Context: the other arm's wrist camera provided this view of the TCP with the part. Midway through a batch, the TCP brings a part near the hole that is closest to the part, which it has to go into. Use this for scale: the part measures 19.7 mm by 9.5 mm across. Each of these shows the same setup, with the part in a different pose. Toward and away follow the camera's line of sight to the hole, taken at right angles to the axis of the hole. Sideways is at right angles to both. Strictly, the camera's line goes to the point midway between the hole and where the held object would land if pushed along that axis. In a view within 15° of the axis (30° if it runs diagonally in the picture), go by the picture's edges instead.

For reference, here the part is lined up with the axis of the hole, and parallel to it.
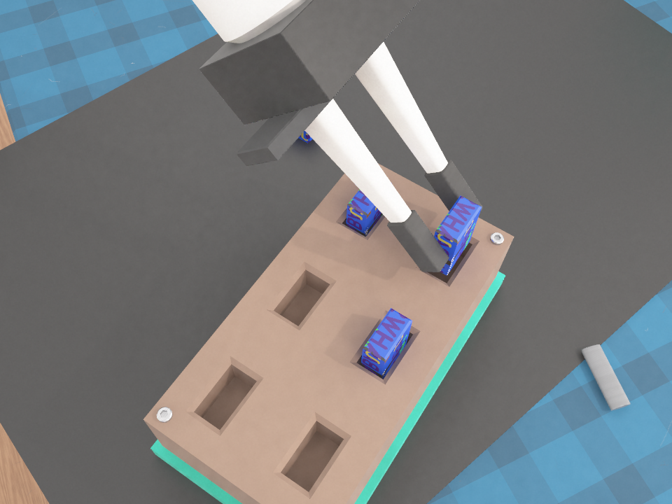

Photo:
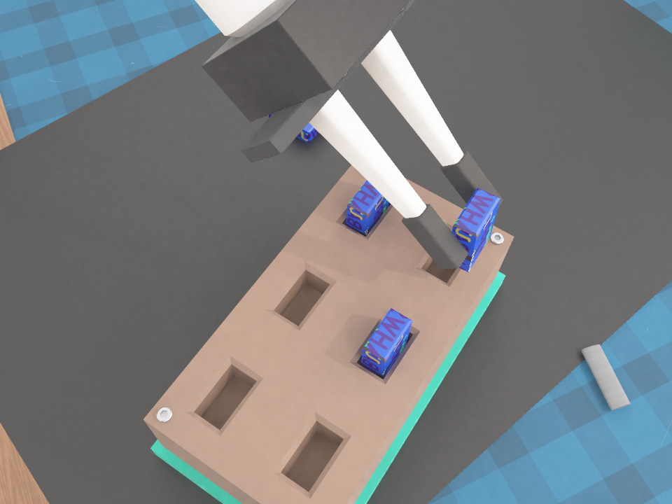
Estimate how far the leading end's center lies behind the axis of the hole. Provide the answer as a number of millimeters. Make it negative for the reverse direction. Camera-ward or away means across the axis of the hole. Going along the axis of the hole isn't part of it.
-2

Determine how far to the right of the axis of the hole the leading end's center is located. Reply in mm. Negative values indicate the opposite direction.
+7
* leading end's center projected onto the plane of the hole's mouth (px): [463, 263]
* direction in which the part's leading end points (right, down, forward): [0.04, 0.52, 0.85]
